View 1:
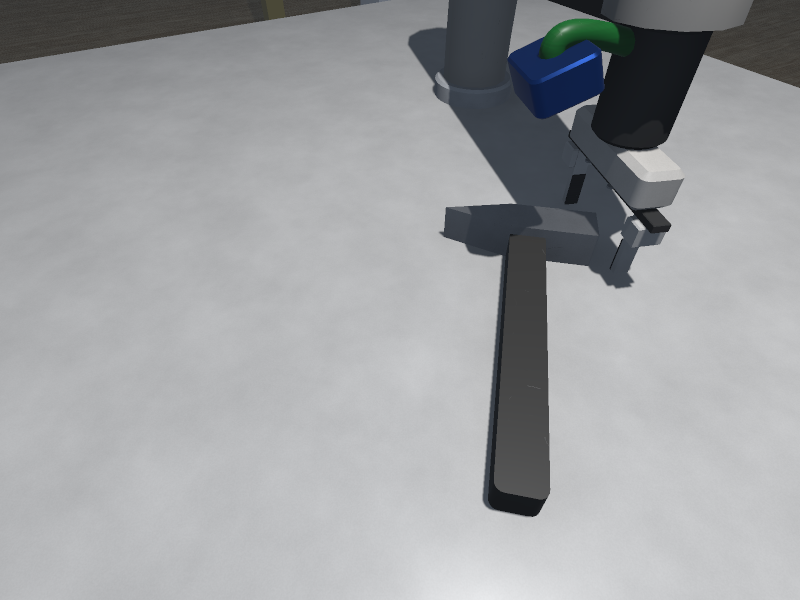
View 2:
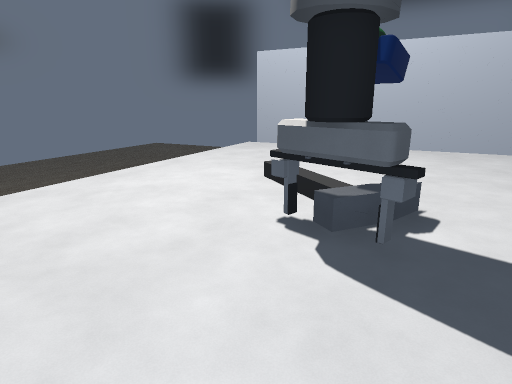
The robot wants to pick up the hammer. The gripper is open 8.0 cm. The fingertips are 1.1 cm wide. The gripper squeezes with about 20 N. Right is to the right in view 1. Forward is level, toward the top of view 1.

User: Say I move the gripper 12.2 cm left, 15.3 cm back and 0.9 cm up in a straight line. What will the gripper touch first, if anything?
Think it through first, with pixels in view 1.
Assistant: Path of the gripper's tip: (591, 233) to (449, 398)
Height above the table: 0.7 cm to 1.6 cm
After 4.3 cm, a finger hits the hammer at (546, 207).
Answer: The hammer
